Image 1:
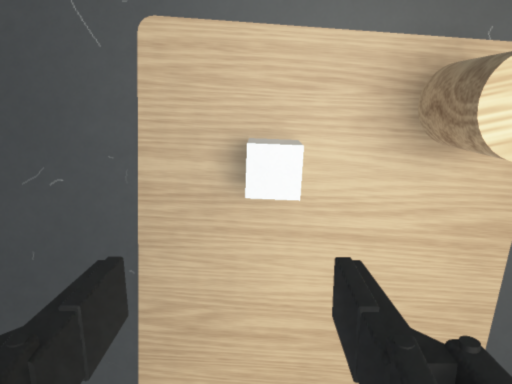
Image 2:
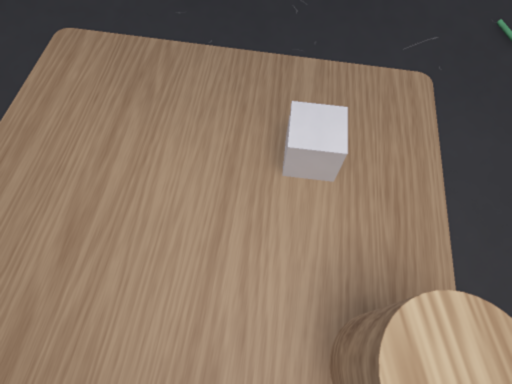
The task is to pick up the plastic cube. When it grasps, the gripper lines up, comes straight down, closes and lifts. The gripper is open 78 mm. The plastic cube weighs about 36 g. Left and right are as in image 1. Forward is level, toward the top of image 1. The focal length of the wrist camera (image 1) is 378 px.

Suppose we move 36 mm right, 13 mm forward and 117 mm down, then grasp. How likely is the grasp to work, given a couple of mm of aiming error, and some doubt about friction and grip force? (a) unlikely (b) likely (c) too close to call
b

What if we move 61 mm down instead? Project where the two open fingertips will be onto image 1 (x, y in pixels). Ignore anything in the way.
(165, 232) and (311, 232)

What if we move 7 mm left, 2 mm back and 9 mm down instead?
(116, 280) and (310, 281)

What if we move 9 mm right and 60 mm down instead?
(182, 232) and (329, 232)

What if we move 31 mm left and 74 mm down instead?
(118, 224) and (254, 224)

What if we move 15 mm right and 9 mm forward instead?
(164, 264) and (374, 264)

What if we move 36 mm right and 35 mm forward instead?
(218, 198) and (438, 198)

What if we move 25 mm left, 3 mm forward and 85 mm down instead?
(133, 213) and (264, 213)
